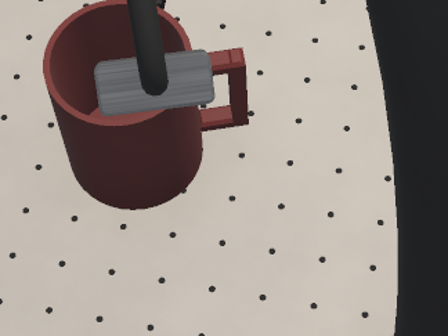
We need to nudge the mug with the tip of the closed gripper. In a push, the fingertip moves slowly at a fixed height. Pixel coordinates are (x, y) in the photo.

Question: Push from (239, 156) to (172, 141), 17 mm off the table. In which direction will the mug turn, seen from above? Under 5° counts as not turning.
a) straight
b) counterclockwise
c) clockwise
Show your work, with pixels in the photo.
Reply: In the photo, it goes mostly left.
The center of mass is at (139, 112). Projected to the push's height, it's at (143, 134).
The push's line passes through the center of mass.
Pushing left, through the center of mass, slides it with almost no turn.
Answer: a
